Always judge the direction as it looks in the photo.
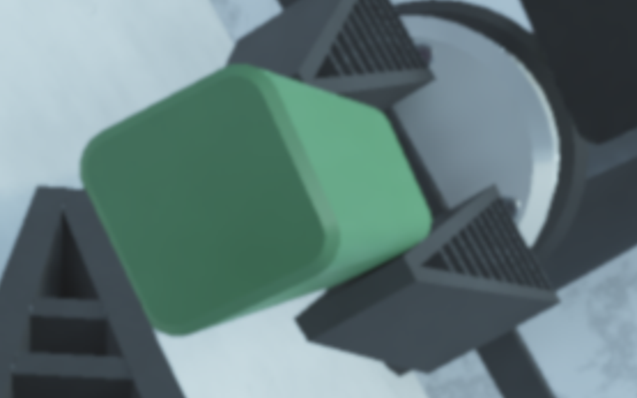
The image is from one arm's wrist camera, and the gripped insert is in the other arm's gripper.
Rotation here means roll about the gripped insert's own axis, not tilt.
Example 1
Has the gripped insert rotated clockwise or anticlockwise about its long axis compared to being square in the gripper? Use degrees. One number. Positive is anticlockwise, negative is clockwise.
-5

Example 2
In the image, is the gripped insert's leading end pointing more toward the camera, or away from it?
toward
